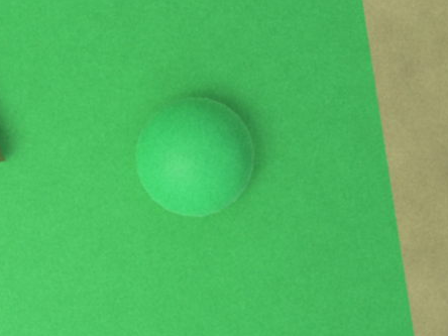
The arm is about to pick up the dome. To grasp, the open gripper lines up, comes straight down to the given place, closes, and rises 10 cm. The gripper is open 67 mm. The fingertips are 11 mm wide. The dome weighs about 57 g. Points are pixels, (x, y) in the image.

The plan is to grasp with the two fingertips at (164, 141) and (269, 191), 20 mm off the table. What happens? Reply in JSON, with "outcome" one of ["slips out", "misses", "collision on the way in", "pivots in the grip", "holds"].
{"outcome": "collision on the way in"}
